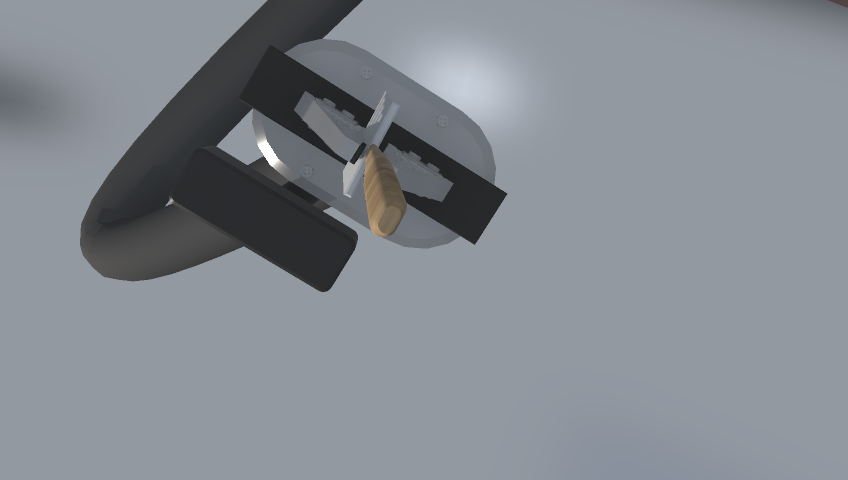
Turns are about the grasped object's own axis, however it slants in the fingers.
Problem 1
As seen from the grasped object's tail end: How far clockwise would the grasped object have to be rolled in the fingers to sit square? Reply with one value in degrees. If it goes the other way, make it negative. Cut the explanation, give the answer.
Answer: -3
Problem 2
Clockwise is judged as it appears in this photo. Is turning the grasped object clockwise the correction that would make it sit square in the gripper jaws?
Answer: Yes
